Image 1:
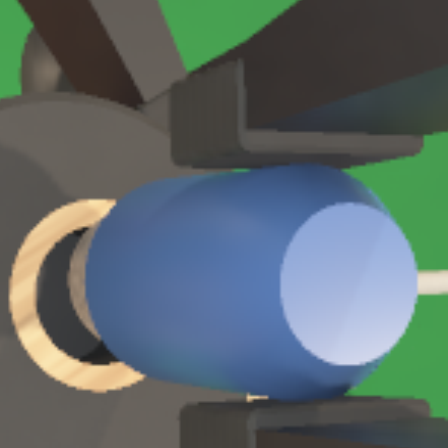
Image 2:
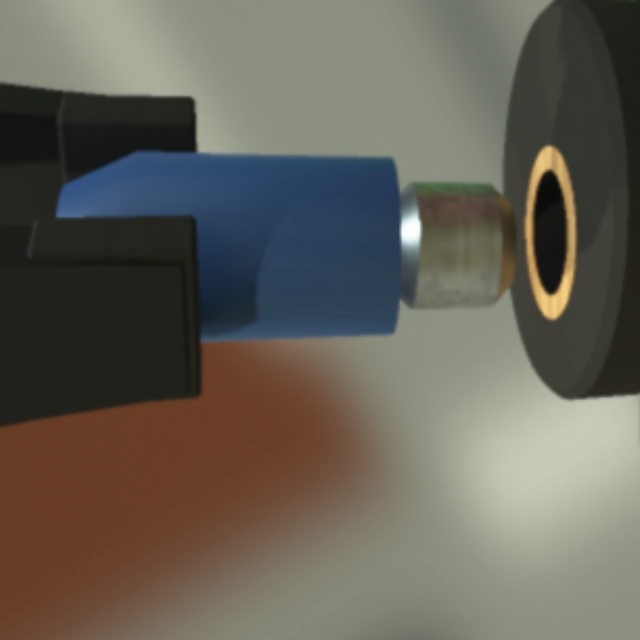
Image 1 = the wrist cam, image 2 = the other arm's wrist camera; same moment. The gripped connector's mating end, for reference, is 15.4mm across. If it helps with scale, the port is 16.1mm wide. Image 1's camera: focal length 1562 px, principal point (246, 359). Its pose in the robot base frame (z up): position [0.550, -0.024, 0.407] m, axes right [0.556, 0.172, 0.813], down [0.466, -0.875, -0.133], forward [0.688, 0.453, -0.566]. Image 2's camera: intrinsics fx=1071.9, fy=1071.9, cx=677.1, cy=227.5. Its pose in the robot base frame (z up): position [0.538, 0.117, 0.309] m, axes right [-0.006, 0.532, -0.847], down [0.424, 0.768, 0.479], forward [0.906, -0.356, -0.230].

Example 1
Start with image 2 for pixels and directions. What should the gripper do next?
Move the gripped connector 1.5 mm up in the image and 1.1 mm farther from the camera. Then guide it straight in.
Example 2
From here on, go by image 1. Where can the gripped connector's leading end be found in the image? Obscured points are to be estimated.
(125, 279)
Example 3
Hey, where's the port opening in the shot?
(100, 295)
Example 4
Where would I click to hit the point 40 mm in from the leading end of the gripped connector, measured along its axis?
(303, 283)
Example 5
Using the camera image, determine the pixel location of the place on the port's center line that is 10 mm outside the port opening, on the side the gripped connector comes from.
(135, 293)
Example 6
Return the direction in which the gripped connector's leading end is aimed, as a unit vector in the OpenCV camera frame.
[-0.47, -0.05, 0.88]
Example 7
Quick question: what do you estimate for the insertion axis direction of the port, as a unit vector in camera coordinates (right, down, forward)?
[-0.46, -0.02, 0.89]
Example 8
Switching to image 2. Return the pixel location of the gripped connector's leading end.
(507, 245)
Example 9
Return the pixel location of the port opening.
(549, 232)
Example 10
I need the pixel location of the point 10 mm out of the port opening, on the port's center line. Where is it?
(471, 233)
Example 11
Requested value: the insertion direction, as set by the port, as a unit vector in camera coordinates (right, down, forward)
[0.92, -0.02, 0.39]
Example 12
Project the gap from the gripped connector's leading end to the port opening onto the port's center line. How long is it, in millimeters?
5.7 mm
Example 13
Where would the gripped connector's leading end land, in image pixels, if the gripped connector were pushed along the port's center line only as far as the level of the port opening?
(552, 244)
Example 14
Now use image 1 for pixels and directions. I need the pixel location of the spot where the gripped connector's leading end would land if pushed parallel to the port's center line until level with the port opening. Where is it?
(105, 280)
